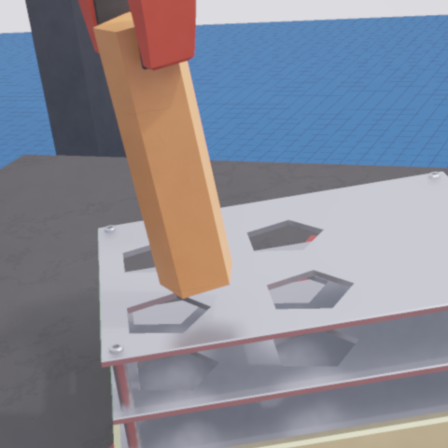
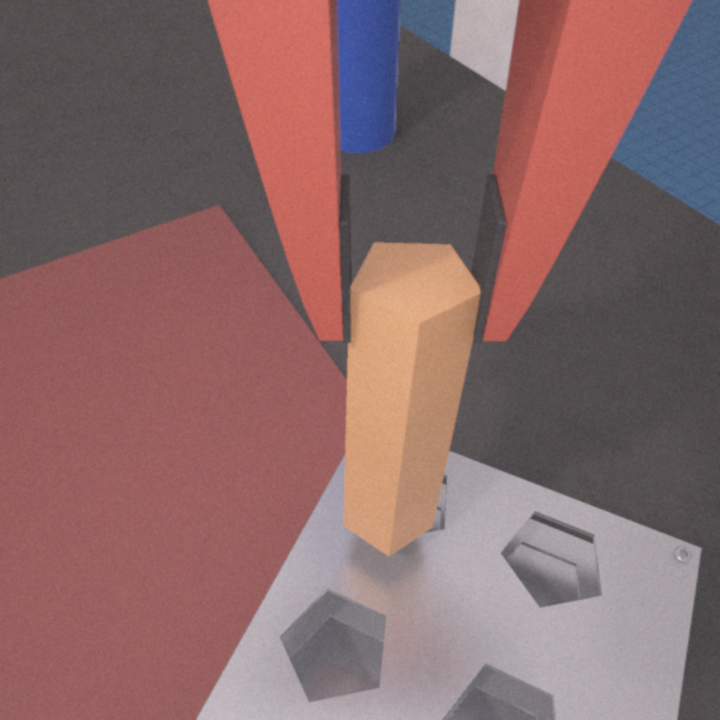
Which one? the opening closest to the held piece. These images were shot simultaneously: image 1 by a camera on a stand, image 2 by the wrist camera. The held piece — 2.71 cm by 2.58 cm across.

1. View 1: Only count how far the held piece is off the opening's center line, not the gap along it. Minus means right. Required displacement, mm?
13.8 mm
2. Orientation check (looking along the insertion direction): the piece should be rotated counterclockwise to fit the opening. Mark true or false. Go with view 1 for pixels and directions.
False
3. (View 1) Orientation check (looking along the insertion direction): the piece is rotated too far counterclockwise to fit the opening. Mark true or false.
True
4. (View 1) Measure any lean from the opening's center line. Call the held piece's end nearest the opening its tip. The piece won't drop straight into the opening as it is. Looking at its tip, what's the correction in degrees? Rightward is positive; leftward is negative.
-5°
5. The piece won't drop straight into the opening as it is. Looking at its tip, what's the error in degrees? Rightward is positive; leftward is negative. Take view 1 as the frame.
+5°
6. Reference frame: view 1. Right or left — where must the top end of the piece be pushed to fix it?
It must be pushed to the right.
